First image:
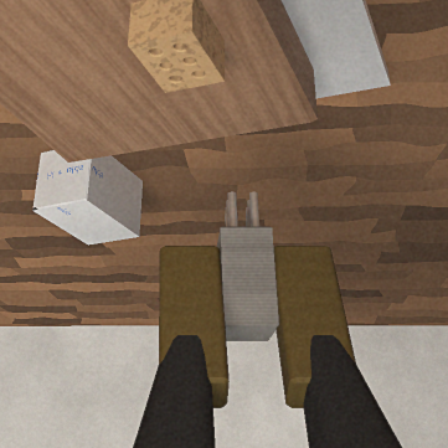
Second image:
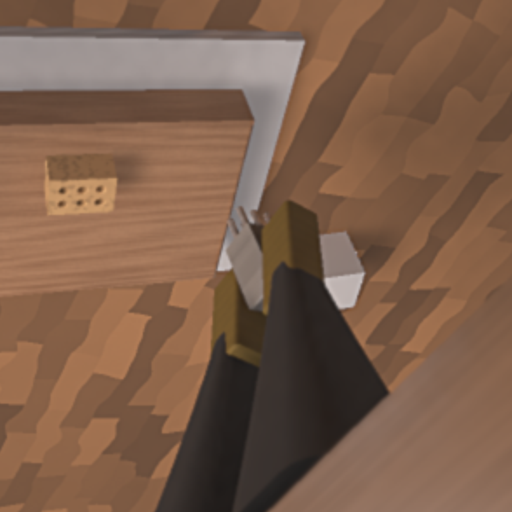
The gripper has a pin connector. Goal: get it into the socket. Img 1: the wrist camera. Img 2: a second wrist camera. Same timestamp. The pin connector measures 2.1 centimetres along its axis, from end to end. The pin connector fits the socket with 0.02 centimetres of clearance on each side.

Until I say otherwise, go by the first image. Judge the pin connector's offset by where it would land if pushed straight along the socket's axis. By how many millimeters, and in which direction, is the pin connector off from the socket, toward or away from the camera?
31.0 mm away from the camera
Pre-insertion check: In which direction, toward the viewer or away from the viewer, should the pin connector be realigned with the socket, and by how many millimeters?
Toward the viewer, 31.0 mm
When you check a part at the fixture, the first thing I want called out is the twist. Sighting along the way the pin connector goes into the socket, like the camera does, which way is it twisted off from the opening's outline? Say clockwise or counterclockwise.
clockwise
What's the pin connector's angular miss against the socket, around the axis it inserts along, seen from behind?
23 degrees clockwise
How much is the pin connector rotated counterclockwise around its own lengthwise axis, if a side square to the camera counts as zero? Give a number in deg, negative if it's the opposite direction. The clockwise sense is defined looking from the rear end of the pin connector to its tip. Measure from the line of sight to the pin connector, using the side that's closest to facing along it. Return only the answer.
-6
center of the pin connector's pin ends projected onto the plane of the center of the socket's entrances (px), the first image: (240, 166)
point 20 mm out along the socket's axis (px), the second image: (95, 277)
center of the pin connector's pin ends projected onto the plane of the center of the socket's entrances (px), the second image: (240, 195)
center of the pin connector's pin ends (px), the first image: (241, 200)
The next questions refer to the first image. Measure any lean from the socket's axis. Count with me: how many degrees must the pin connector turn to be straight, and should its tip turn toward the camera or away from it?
4 degrees, away from the camera.
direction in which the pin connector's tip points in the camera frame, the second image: [-0.34, -0.66, 0.67]
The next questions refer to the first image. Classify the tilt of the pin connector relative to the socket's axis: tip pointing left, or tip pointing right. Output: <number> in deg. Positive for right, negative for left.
-2
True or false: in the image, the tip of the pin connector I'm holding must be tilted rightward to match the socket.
True
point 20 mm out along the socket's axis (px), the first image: (172, 199)
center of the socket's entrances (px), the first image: (177, 64)
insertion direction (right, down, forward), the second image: [-0.27, -0.67, 0.69]
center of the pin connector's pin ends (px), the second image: (248, 217)
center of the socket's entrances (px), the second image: (82, 196)
